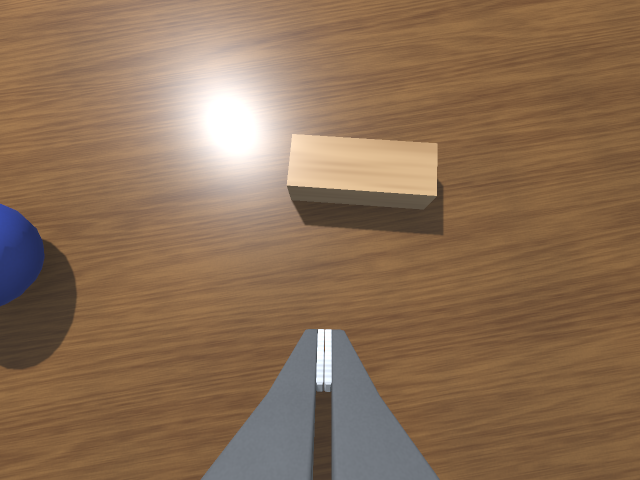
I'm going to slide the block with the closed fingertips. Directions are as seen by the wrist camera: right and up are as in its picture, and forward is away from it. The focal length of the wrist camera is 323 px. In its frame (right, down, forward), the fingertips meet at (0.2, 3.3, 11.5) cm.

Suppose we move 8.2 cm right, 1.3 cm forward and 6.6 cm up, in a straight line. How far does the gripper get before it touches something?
All the way
